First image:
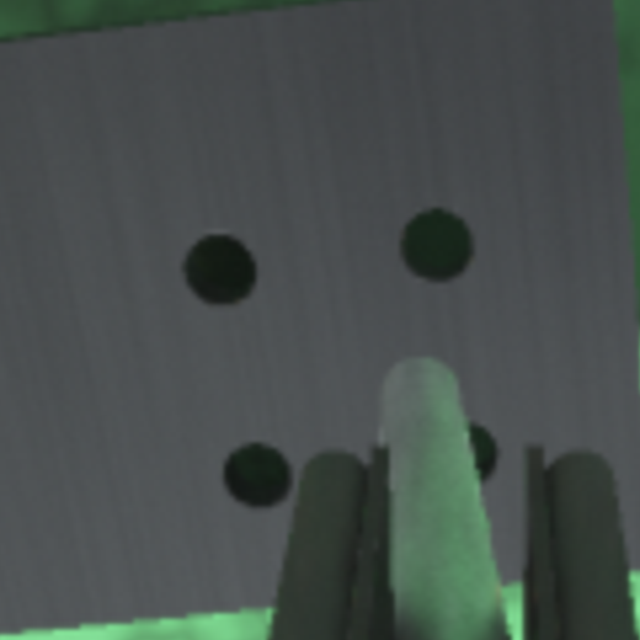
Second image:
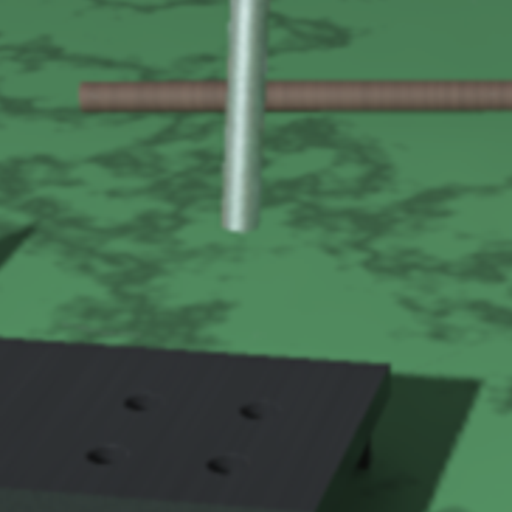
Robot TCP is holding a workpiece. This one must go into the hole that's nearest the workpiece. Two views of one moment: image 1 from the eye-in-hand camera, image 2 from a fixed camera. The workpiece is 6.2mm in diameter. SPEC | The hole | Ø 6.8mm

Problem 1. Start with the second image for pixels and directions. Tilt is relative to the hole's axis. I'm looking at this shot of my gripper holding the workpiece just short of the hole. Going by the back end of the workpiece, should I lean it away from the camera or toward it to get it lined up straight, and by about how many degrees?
Toward the camera, 2°
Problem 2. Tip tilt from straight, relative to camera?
2° toward the camera.
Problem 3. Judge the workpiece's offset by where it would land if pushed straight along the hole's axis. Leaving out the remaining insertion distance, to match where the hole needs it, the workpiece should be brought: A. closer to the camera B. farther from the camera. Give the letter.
B
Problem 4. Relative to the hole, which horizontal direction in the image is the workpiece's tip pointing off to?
Left
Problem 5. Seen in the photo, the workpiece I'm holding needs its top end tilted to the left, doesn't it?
Yes
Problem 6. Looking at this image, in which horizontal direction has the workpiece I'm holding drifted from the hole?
To the left.
